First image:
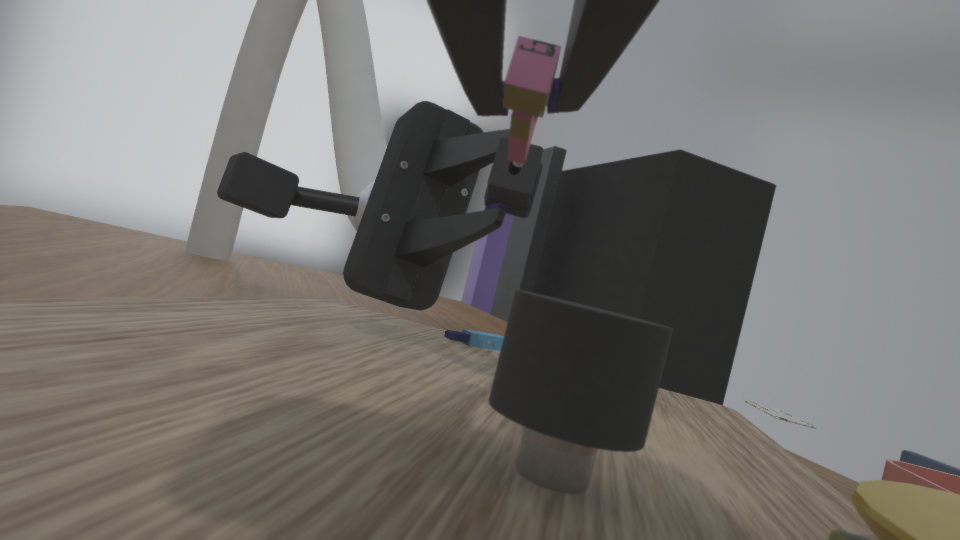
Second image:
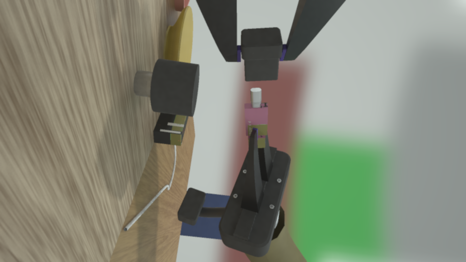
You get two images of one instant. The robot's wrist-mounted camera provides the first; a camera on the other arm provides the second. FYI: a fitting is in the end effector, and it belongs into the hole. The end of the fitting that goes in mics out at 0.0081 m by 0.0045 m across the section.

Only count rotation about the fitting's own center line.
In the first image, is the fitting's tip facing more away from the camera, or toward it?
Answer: Away

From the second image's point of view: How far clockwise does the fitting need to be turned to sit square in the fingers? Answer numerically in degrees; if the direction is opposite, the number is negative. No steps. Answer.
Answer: 19

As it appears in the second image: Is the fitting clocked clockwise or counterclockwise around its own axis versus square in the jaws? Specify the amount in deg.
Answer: 19° counterclockwise

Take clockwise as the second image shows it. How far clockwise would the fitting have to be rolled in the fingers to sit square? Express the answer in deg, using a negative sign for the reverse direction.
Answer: 19

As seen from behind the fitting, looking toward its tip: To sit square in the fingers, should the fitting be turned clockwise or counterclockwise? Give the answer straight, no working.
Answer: Counterclockwise
